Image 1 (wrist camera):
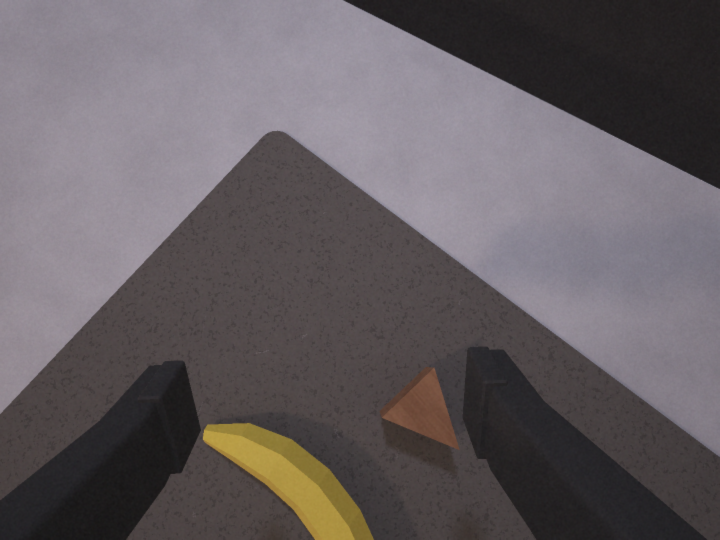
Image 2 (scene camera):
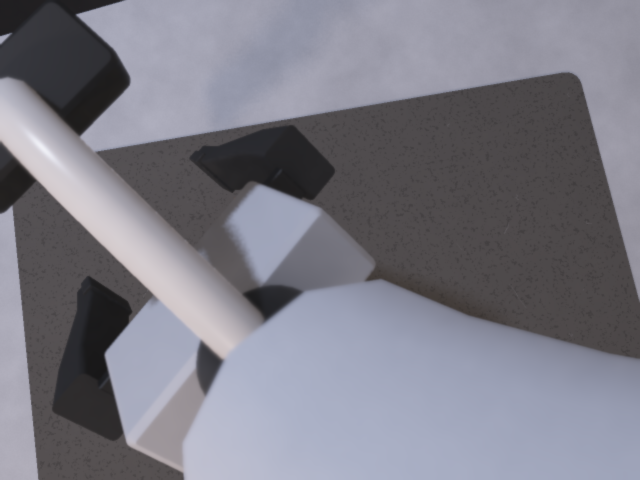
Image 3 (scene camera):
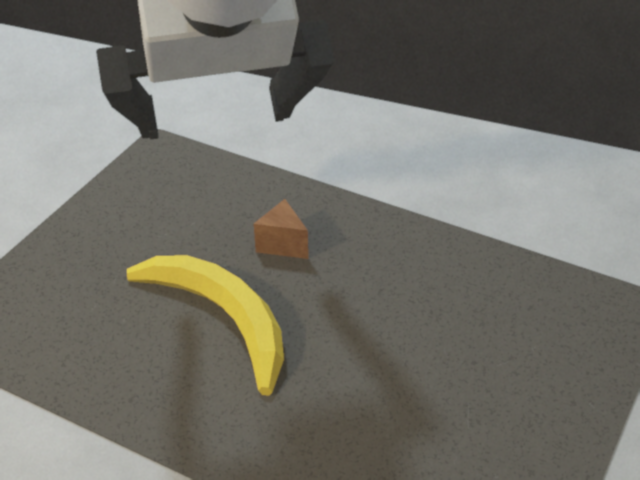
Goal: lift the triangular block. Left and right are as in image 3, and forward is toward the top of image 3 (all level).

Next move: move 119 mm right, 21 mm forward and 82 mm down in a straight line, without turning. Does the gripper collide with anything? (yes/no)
no
